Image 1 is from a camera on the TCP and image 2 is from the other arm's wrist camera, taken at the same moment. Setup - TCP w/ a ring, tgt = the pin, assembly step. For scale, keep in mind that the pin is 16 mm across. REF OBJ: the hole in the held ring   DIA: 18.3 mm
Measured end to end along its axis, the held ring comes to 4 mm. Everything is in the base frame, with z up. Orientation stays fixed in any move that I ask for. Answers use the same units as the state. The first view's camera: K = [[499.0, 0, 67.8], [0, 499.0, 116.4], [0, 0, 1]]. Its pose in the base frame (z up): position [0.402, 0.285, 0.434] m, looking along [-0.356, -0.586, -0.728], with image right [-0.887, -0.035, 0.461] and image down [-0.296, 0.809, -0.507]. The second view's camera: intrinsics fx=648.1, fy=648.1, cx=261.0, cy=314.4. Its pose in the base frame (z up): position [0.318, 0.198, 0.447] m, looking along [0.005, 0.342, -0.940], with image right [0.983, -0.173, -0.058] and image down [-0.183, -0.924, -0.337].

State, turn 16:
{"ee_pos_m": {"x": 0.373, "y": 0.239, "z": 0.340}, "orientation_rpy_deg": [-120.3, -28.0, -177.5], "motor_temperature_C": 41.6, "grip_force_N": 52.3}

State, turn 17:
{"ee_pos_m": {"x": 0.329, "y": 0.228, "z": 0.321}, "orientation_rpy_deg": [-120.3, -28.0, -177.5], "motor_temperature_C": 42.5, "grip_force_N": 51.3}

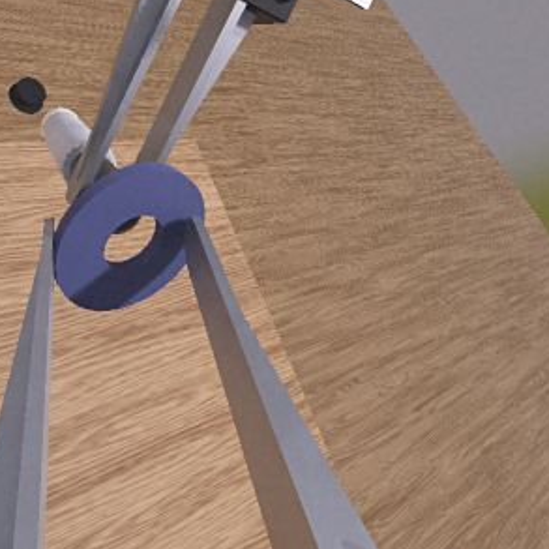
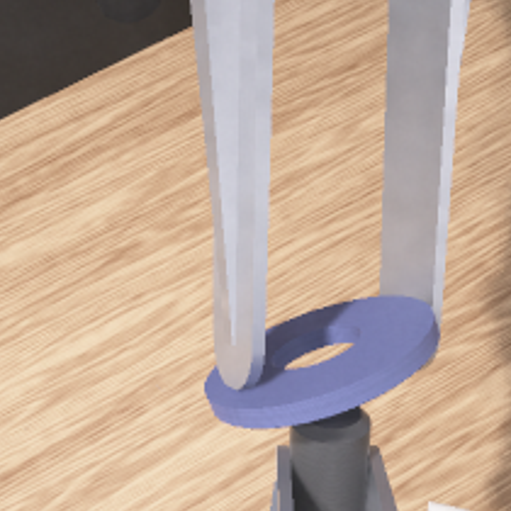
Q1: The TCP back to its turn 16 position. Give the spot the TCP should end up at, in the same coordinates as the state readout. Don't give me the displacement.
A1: {"x": 0.373, "y": 0.239, "z": 0.340}

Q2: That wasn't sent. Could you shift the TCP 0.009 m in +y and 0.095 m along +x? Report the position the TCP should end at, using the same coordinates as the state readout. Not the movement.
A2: {"x": 0.424, "y": 0.237, "z": 0.321}

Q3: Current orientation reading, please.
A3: [-120.3, -28.0, -177.5]

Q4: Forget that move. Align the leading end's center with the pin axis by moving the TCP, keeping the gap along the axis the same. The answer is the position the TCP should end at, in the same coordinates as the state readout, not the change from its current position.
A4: {"x": 0.330, "y": 0.225, "z": 0.323}
